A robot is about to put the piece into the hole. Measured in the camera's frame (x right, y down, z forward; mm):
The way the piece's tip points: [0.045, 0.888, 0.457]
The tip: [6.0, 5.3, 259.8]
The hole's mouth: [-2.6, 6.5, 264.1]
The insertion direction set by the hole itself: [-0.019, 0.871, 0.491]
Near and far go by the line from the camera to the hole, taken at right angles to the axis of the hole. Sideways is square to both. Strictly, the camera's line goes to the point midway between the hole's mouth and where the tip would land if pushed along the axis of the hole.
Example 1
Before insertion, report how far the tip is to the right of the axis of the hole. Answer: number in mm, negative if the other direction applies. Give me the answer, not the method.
8.6

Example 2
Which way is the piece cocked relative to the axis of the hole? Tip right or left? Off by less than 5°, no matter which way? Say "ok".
ok

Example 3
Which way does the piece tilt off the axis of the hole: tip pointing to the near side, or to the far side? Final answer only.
near side

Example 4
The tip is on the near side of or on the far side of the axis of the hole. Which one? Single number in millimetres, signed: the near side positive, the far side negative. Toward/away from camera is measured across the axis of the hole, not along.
3.0
